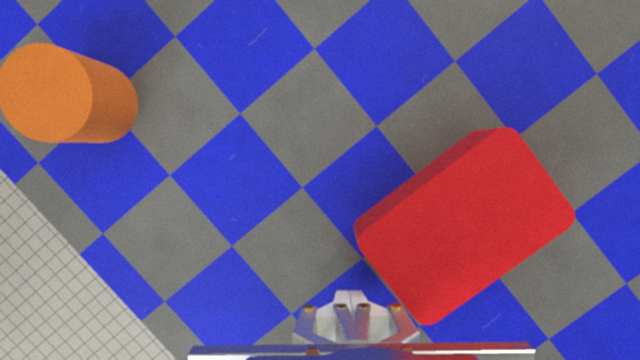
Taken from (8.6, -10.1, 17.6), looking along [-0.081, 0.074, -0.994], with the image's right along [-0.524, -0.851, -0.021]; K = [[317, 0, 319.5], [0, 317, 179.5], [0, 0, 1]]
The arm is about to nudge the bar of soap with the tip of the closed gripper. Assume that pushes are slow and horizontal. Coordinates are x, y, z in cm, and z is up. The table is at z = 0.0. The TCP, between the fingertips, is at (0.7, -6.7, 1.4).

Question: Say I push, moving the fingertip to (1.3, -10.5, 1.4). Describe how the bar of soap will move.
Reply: It slides along with almost no turn.

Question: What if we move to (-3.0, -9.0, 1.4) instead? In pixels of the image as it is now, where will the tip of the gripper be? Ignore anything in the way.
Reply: (420, 339)
